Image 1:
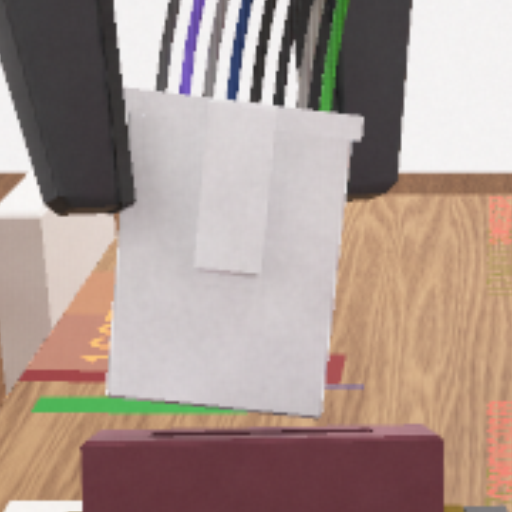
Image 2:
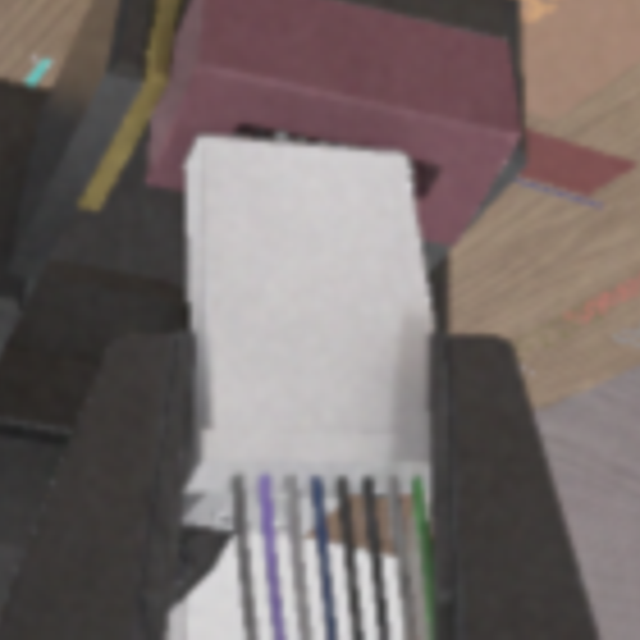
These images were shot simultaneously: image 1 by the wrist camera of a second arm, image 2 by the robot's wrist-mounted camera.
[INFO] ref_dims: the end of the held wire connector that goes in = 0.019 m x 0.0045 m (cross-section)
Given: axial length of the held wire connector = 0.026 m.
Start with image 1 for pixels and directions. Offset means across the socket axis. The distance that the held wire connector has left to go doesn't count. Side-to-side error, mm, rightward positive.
-4.2 mm
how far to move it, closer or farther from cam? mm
closer, 2.3 mm
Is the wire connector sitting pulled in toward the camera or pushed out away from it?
Pushed out away from the camera, 2.3 mm.
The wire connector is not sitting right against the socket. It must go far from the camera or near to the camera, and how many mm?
Near to the camera, by 2.3 mm.
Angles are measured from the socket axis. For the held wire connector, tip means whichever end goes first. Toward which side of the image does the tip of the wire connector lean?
Left
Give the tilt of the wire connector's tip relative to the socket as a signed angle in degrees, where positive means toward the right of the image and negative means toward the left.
-7°
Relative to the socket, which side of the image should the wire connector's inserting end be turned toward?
Right
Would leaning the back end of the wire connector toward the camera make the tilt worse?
Yes
